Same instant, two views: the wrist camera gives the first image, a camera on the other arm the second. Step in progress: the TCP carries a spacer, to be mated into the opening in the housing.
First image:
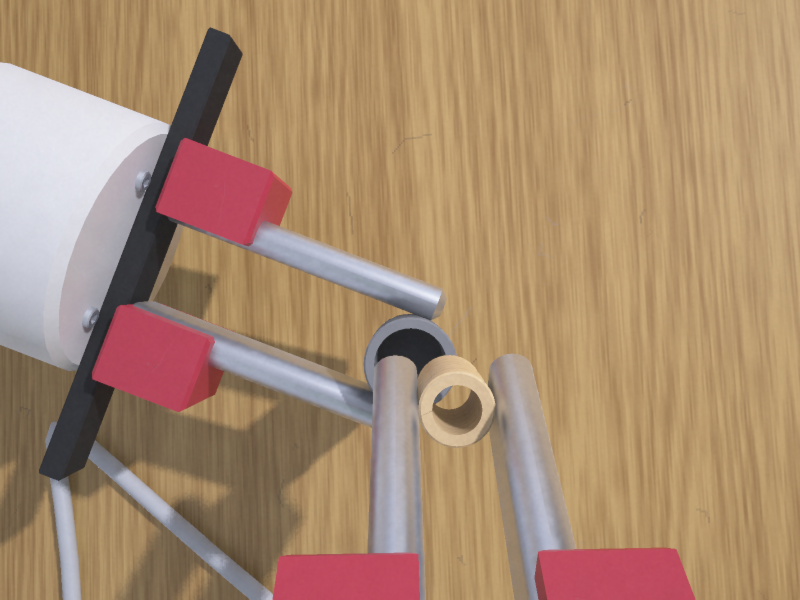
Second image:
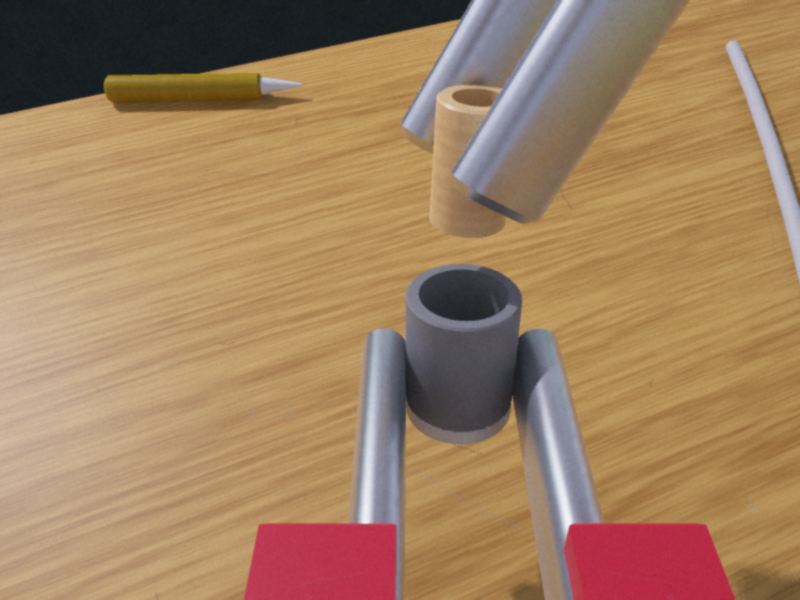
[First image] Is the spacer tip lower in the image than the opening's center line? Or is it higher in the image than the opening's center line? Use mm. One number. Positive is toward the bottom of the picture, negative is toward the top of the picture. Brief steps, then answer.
Tip at (449, 388), opening at (410, 364)
Gap along the axis ≈ 10.4 mm
Pushed straight in, it lands at (446, 381)
Its miss has a component of 17.3 px toward the bottom of the picture
Scale that way ≈ 4.49 px/mm
Offset = 17.3 / 4.49 = 3.9 mm
=> 3.9

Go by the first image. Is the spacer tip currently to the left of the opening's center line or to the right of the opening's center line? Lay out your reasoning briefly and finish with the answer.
Tip at (449, 388), opening at (410, 364)
Gap along the axis ≈ 10.4 mm
Pushed straight in, it lands at (446, 381)
Its miss has a component of 35.6 px to the right
Scale that way ≈ 4.49 px/mm
Offset = 35.6 / 4.49 = 7.9 mm
=> Right

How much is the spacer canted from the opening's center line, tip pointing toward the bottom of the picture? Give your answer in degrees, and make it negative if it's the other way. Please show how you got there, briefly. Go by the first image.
Tip at (449, 388)
20 mm back along its center line: (456, 407)
If it were straight, that would be at (456, 402)
The difference has a component of 4.4 px toward the bottom of the picture
At about 5.52 px/mm, that's 4.4 / 5.52 = 0.8 mm
Its rear end leans asin(0.8 / 20) = 2° that way, so its tip points toward the top of the picture
=> -2

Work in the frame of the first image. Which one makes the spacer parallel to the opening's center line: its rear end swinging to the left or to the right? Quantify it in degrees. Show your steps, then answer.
Tip at (449, 388)
20 mm back along its center line: (456, 407)
If it were straight, that would be at (456, 402)
The difference has a component of 0.2 px to the left
At about 5.52 px/mm, that's 0.2 / 5.52 = 0.0 mm
Its rear end leans asin(0.0 / 20) = 0° that way
=> 0 degrees
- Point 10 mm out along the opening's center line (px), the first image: (411, 369)
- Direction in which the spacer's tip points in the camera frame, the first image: [-0.01, -0.04, 1.00]
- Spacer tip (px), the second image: (467, 219)
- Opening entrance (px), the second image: (463, 294)
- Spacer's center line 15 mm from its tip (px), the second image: (474, 141)
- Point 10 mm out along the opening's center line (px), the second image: (466, 246)
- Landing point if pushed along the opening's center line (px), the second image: (465, 267)
